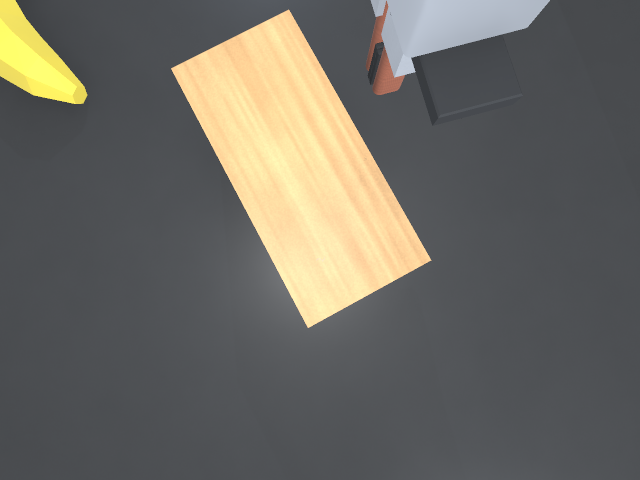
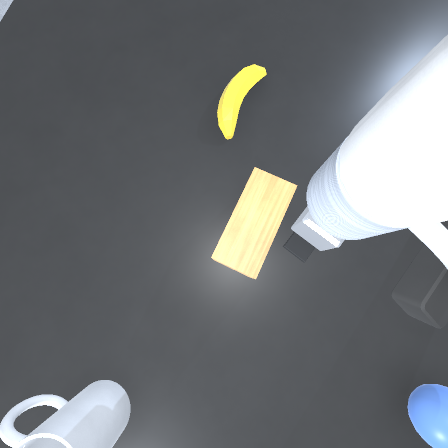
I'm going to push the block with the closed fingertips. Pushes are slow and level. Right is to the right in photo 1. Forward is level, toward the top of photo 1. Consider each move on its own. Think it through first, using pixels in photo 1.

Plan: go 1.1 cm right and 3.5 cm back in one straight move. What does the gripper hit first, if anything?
Path of the gripper's tip: (382, 77) to (409, 153)
Height above the table: 5.3 cm to 5.3 cm
Nothing is in the way.
Answer: Nothing

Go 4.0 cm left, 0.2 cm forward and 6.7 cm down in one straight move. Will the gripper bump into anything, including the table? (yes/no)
Path of the gripper's tip: (382, 77) to (298, 130)
Height above the table: 5.3 cm to -1.4 cm
After 3.2 cm, a finger hits the block at (340, 110).
Answer: yes
